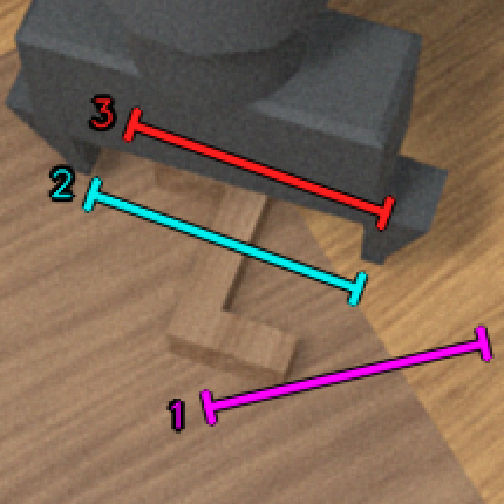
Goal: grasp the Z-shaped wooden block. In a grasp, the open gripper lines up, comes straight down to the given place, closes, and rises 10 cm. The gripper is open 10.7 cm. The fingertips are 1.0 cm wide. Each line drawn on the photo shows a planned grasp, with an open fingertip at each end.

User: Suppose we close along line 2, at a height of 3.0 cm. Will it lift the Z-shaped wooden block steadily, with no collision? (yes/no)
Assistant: no
